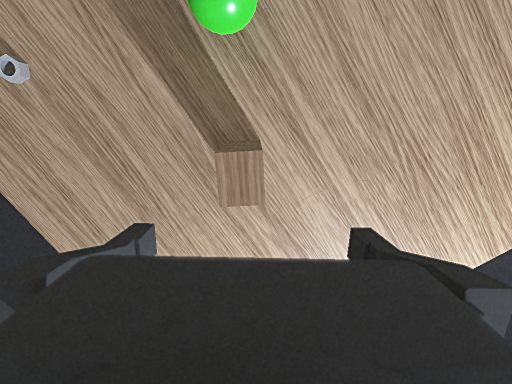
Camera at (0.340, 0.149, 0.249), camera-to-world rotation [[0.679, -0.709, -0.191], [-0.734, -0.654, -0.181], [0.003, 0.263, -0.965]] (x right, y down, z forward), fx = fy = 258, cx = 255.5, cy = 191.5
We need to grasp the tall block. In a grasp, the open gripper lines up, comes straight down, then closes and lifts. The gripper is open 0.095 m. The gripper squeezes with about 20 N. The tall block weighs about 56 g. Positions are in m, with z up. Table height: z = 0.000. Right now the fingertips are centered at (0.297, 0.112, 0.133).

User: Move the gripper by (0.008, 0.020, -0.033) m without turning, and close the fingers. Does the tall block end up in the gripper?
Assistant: No

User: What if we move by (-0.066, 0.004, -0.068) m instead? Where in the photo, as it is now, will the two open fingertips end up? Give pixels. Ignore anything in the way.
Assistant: (133, 253) and (253, 255)

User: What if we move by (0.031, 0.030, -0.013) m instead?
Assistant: (154, 146) and (344, 151)

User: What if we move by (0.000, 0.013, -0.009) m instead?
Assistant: (143, 215) and (325, 218)

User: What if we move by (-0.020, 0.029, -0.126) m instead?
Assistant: (167, 176) and (266, 178)

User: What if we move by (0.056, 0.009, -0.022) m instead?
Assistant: (222, 137) and (401, 141)

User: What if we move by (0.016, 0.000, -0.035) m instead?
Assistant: (193, 195) and (347, 198)

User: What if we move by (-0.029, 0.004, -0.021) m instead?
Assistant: (133, 251) and (295, 254)
